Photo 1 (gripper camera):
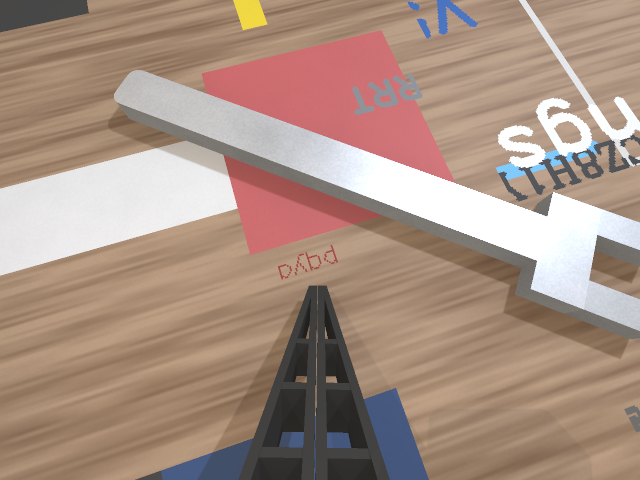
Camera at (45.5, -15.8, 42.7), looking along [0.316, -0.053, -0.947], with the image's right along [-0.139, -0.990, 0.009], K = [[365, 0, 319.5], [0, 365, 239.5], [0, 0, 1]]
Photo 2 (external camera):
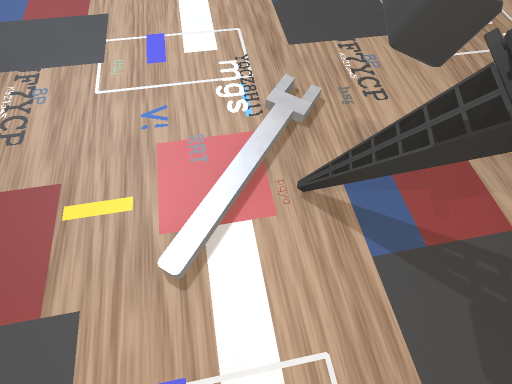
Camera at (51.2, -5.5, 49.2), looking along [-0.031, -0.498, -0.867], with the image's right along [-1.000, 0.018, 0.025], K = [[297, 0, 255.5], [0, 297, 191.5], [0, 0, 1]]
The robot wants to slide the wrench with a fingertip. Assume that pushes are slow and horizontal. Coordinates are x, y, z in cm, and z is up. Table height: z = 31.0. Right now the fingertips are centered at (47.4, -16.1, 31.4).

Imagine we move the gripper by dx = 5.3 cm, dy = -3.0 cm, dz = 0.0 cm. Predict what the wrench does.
It slides, and turns clockwise by about 20° (seen from above).

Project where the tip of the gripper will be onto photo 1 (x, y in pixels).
(378, 138)

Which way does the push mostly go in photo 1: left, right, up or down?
up

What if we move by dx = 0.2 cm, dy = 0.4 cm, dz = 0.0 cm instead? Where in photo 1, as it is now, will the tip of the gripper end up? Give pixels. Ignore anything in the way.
(304, 289)
